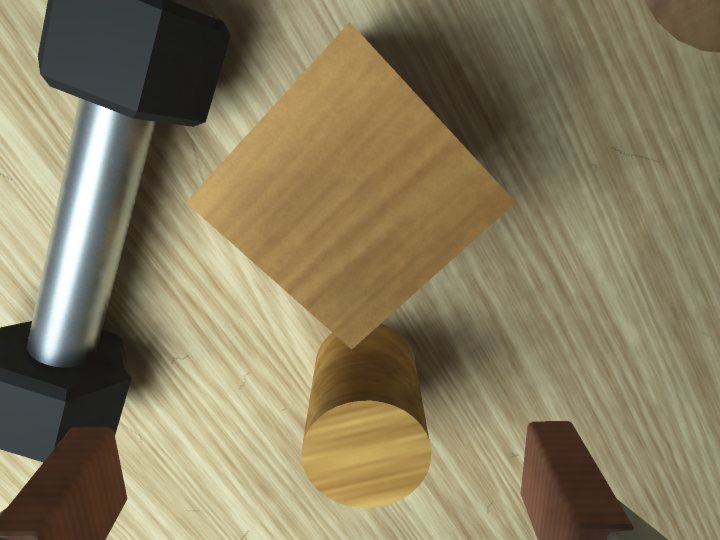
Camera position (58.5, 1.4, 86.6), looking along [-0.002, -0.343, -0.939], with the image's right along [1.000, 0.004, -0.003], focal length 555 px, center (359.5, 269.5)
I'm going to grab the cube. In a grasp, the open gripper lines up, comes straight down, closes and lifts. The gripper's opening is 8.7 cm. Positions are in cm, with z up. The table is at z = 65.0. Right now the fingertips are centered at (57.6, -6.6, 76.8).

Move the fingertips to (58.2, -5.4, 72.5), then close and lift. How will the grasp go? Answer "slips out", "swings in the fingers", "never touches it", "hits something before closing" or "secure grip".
never touches it

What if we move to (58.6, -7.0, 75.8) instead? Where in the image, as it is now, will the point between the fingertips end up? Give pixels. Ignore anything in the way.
(367, 447)

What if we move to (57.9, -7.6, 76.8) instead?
(333, 500)
